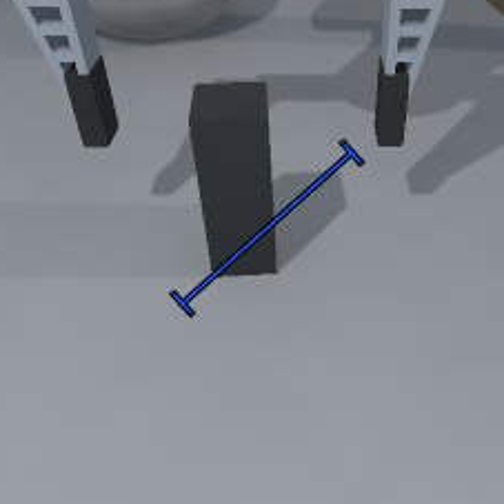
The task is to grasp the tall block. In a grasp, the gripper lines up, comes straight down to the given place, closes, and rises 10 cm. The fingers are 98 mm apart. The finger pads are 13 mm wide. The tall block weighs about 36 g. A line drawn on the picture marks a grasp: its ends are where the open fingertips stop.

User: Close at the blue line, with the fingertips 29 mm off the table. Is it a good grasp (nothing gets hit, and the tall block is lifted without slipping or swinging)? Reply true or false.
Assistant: false
